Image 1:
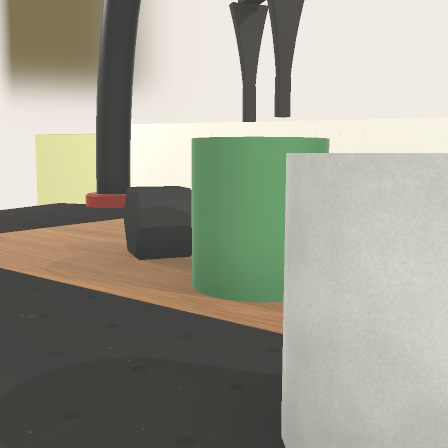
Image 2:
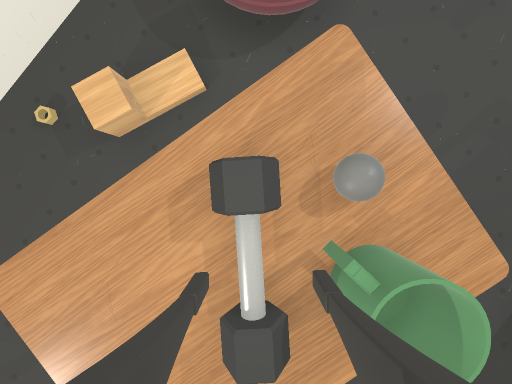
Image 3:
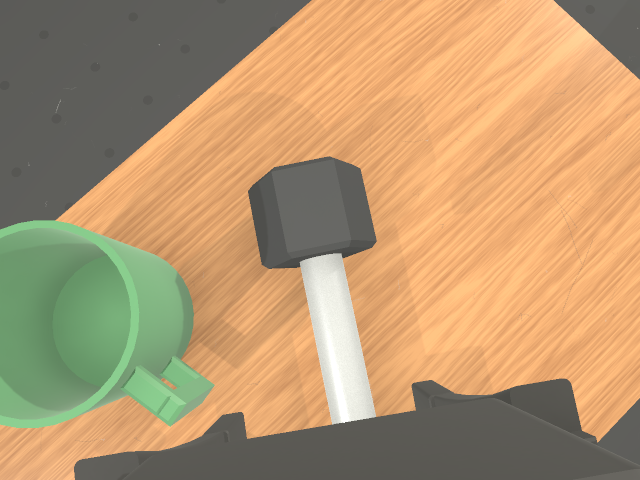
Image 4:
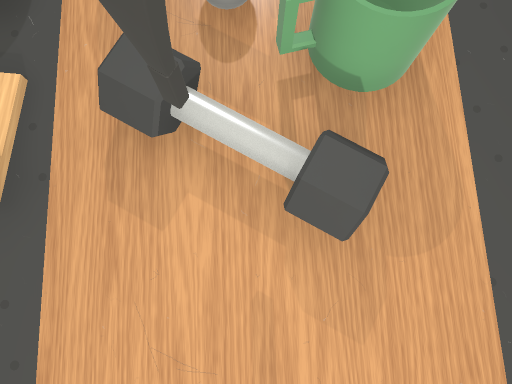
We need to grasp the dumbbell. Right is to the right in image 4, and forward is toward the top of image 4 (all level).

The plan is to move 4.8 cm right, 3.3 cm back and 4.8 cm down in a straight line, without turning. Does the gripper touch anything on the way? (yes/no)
no
